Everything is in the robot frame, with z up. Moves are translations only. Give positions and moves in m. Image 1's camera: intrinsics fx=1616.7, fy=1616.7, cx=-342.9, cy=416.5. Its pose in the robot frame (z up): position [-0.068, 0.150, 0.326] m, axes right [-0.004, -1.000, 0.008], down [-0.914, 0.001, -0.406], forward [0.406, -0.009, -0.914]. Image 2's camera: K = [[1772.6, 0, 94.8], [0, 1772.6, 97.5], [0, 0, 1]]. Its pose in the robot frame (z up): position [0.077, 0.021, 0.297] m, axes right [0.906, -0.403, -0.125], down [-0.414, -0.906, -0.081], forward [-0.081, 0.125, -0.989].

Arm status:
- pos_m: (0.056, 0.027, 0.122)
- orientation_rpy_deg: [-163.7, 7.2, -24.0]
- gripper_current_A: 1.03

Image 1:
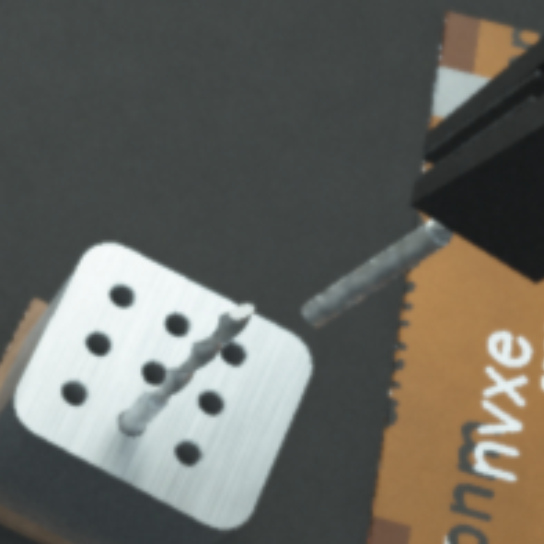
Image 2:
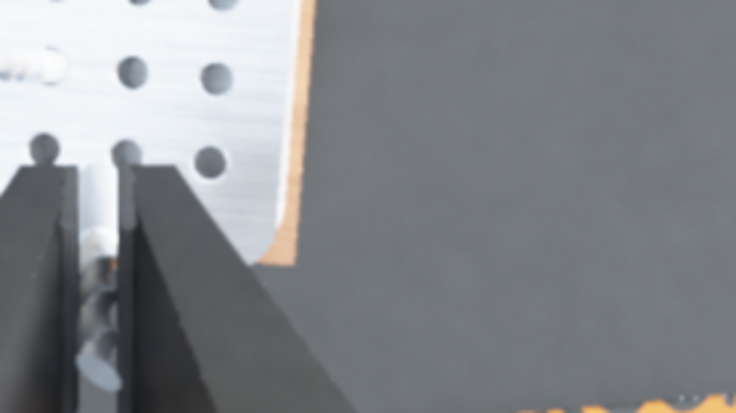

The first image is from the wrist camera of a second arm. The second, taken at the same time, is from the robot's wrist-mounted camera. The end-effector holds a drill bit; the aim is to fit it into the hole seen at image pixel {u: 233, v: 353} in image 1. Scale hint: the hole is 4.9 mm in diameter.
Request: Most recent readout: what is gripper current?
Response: 1.03 A
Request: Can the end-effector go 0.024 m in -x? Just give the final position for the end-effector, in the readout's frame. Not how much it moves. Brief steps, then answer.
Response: Now at (0.056, 0.027, 0.122)
Move by (-0.024, 0.000, 0.000)
x: 0.056 - 0.024 = 0.032
y: 0.027 + 0.000 = 0.027
z: 0.122 + 0.000 = 0.122
So: (0.032, 0.027, 0.122)
